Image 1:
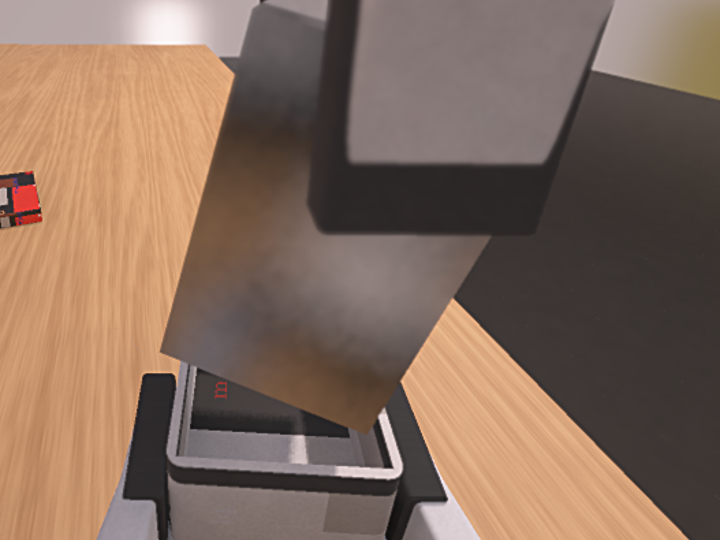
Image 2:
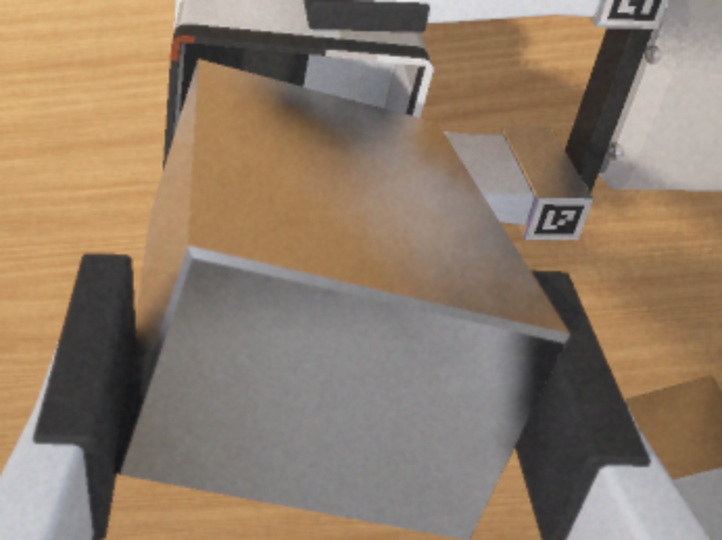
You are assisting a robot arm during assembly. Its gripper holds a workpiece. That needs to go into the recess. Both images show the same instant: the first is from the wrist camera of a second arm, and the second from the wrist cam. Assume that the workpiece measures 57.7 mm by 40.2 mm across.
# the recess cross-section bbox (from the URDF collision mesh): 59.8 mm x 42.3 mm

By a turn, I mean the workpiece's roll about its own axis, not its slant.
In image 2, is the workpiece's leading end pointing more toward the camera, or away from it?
Away
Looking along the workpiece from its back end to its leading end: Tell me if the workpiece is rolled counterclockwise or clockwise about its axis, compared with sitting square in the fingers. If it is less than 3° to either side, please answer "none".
Clockwise
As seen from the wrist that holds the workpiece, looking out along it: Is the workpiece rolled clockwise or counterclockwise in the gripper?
Clockwise
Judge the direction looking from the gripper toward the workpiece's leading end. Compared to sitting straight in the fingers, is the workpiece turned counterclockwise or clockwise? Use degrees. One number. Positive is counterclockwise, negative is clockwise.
-15
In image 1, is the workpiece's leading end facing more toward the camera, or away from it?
Away
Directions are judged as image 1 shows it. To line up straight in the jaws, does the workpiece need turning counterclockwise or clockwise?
Counterclockwise
